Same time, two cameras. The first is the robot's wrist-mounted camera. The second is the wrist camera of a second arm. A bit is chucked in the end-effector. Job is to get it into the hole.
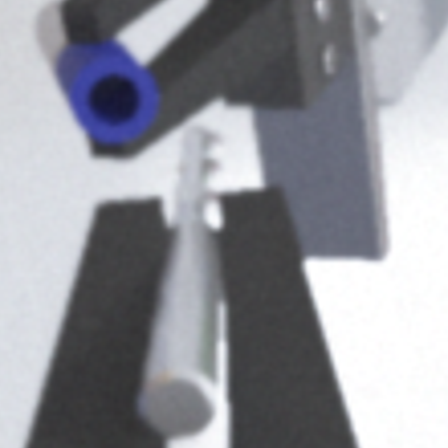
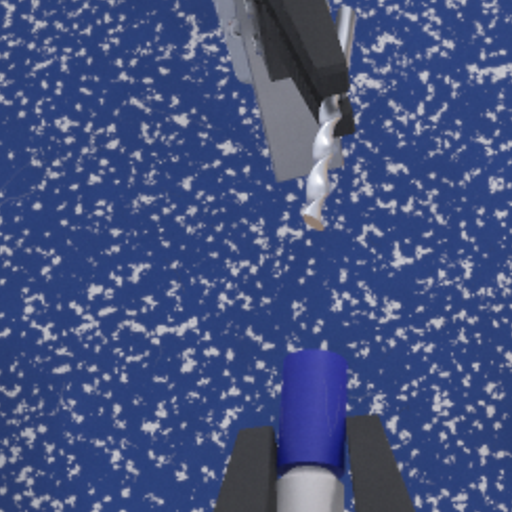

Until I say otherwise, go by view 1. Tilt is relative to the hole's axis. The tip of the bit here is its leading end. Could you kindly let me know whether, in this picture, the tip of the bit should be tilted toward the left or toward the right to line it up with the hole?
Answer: The tip should be tilted toward the left.

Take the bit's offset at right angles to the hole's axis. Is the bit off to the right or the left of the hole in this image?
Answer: The right

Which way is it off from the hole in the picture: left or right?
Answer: Right

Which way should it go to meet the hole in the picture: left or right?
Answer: Left
